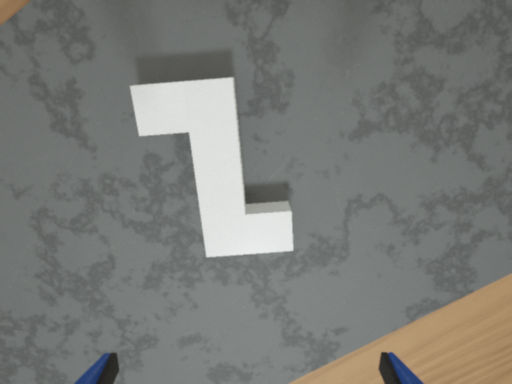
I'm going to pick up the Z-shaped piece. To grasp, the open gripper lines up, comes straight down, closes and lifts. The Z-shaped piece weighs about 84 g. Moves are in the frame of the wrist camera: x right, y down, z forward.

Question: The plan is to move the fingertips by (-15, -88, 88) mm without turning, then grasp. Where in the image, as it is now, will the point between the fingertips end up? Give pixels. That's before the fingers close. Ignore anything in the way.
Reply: (228, 151)

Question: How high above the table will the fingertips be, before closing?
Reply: 12 mm

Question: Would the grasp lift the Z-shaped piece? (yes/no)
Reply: yes

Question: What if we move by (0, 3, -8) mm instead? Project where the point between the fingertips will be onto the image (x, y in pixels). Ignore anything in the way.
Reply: (249, 378)

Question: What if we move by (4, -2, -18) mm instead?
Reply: (260, 381)

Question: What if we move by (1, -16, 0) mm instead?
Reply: (252, 318)

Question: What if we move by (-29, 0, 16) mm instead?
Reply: (181, 342)
